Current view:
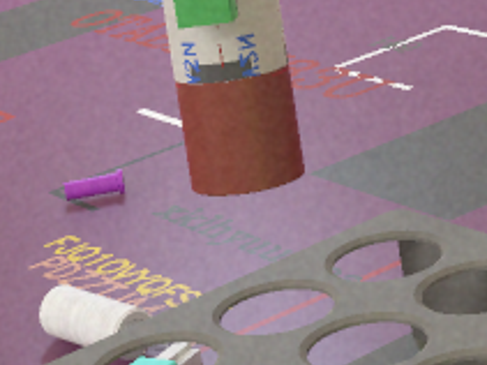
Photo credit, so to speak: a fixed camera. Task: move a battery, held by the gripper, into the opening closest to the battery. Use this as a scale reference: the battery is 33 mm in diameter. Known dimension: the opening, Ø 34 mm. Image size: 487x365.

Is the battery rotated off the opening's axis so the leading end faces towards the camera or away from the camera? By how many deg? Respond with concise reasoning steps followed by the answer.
If it were straight, the battery would be seen about 71° from end-on
It's seen about 77° from end-on
Its upper end leans 77 - 71 = 6° away from the camera, so its leading end points towards the camera
Answer: 6° towards
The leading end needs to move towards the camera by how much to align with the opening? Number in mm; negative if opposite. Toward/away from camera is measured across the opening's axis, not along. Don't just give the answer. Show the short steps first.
Leading end at (248, 180), opening at (276, 306)
Gap along the axis ≈ 38.6 mm
Pushed straight in, it lands at (270, 305)
Its miss has a component of 2.2 px away from the camera
Scale that way ≈ 1.36 px/mm
Offset = 2.2 / 1.36 = 1.6 mm
Answer: 1.6
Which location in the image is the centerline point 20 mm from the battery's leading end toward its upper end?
(238, 112)
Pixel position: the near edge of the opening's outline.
(280, 329)
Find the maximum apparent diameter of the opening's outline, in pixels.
116
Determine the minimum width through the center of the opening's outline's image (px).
46
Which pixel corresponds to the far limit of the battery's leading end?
(246, 168)
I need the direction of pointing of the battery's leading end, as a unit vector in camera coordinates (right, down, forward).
[0.15, 0.99, 0.09]
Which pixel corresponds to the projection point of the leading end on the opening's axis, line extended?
(254, 181)
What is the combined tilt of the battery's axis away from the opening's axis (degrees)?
6
